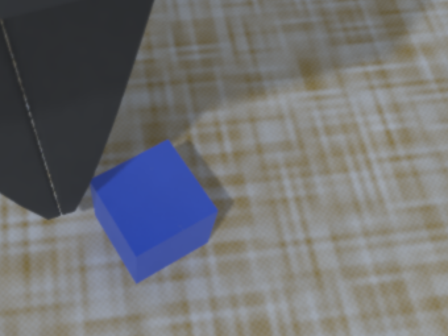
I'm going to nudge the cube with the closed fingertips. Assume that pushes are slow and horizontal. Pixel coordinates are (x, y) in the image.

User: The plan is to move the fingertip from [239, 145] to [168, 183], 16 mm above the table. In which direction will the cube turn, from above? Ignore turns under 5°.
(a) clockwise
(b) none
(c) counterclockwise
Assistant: c
